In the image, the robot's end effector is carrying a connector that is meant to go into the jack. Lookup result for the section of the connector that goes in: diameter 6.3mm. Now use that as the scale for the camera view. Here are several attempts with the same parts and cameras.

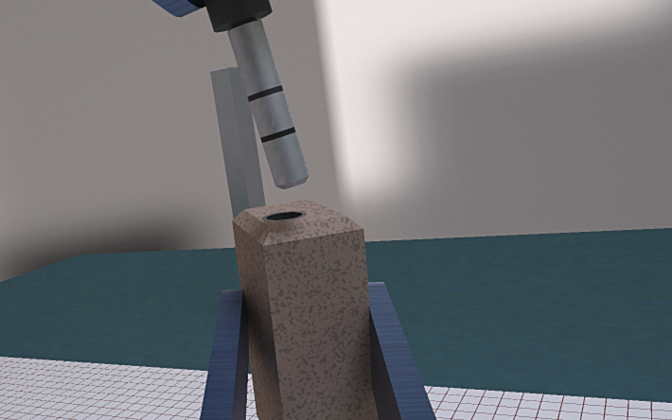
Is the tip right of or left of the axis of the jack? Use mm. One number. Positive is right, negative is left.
2.4

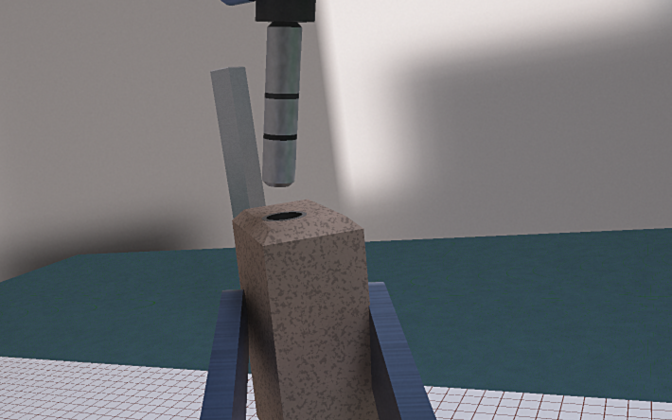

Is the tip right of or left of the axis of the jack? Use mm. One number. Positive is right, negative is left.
-0.5
